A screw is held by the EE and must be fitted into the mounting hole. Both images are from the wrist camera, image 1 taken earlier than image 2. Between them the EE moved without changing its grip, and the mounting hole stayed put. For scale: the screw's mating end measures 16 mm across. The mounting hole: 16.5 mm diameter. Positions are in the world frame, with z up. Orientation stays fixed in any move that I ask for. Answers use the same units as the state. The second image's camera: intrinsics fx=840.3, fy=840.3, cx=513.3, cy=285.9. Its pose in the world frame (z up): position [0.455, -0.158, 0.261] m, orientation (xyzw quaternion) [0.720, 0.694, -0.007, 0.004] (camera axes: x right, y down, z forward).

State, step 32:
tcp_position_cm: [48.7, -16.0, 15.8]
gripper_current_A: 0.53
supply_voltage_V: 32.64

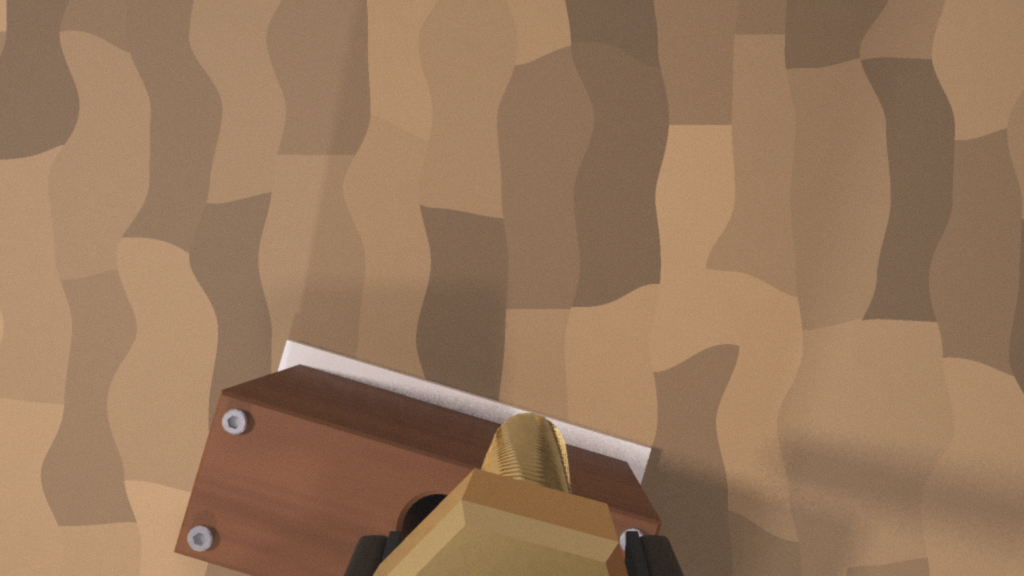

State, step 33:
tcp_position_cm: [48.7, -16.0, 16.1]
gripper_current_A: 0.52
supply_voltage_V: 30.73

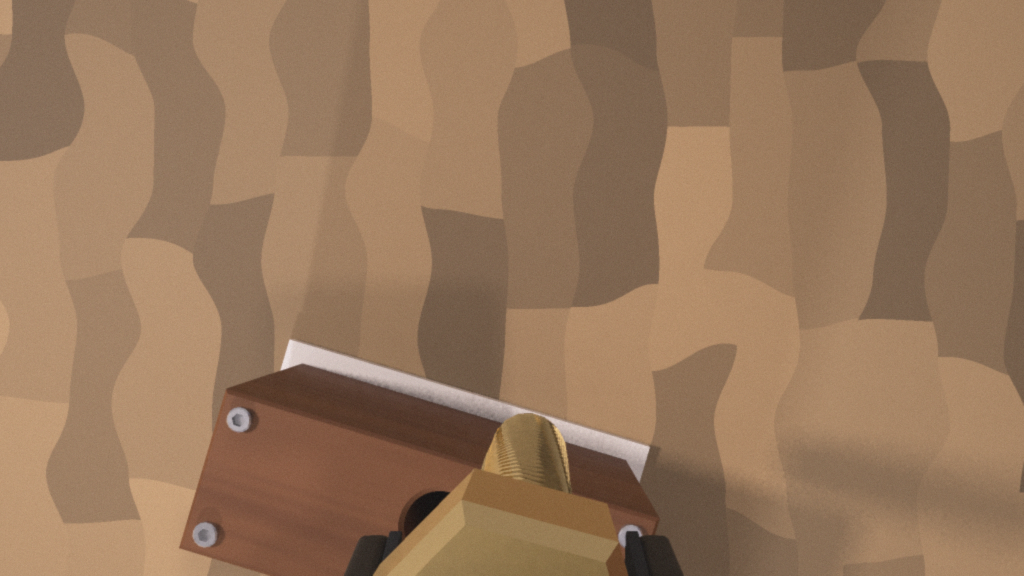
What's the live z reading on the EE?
16.1
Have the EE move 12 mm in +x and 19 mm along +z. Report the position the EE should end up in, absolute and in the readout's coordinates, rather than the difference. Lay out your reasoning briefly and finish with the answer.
Now at [48.7, -16.0, 16.1]
Move by [1.2, 0.0, 1.9]
x: 48.7 + 1.2 = 49.9
y: -16.0 + 0.0 = -16.0
z: 16.1 + 1.9 = 18.0
=> [49.9, -16.0, 18.0]
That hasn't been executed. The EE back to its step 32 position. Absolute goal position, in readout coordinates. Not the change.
[48.7, -16.0, 15.8]
